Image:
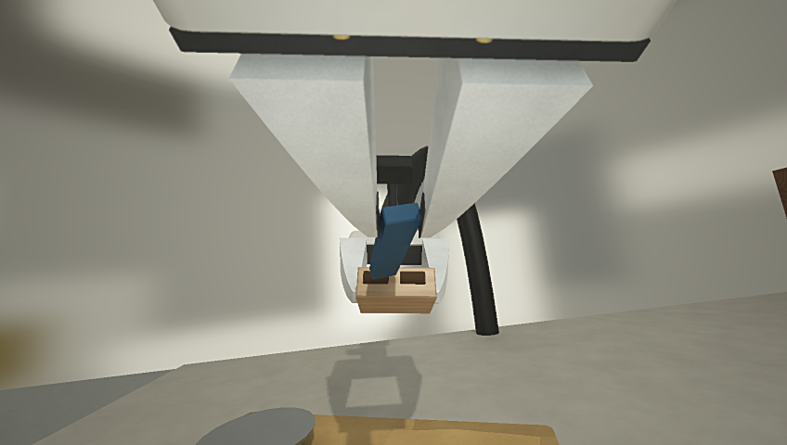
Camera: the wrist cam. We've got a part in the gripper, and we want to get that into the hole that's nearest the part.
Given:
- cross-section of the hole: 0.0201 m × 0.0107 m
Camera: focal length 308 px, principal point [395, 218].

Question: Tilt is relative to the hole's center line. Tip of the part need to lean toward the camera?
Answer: Yes
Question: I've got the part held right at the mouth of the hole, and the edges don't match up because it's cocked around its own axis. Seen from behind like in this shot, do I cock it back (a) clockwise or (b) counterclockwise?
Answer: a
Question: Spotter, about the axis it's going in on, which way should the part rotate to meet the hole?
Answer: Clockwise
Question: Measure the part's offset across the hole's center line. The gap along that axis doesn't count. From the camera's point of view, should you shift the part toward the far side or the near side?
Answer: The near side
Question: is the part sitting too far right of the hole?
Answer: yes
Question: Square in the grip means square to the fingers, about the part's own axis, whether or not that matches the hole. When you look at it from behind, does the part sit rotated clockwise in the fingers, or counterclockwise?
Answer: counterclockwise
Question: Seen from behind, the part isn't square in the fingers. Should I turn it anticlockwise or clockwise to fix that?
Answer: clockwise
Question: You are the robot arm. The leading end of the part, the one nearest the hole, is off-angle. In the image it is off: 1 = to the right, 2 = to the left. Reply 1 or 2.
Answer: 2
